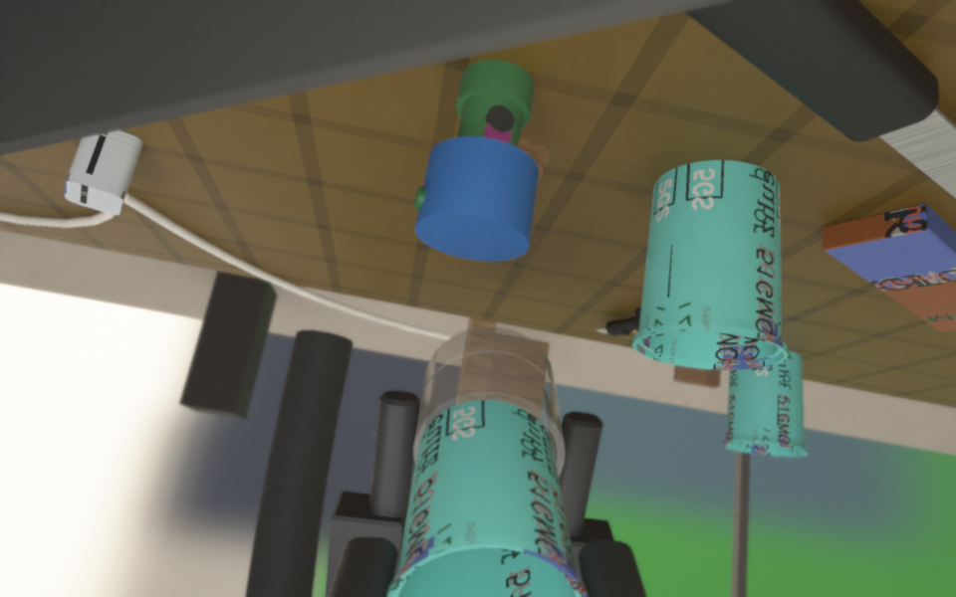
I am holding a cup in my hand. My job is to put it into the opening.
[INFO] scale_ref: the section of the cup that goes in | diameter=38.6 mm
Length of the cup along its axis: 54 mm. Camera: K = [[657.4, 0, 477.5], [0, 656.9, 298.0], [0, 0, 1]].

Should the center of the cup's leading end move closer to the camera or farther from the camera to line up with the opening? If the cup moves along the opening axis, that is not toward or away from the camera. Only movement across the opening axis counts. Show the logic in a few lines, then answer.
Leading end at (485, 456), opening at (489, 456)
Gap along the axis ≈ 8.8 mm
Pushed straight in, it lands at (485, 437)
Its miss has a component of 19.1 px closer to the camera
Scale that way ≈ 2.68 px/mm
Offset = 19.1 / 2.68 = 7.1 mm
So: farther
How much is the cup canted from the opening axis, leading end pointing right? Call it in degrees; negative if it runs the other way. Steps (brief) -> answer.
Leading end at (485, 456)
30 mm back along its center line: (486, 535)
If it were straight, that would be at (484, 536)
The difference has a component of 2.0 px right
At about 4.1 px/mm, that's 2.0 / 4.1 = 0.5 mm
Its tail end leans asin(0.5 / 30) = 1° that way, so its leading end points left
So: -1
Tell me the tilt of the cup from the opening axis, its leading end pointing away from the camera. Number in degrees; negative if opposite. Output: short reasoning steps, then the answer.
If it were straight, the cup would be seen about 39° from end-on
It's seen about 39° from end-on
Its tail end leans 39 - 39 = 0°
So: 0
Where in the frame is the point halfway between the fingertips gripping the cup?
(487, 552)
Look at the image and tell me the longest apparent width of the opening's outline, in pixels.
136
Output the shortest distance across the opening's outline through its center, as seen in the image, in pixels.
108
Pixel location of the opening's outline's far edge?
(488, 508)
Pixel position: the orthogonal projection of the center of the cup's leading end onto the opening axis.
(488, 476)
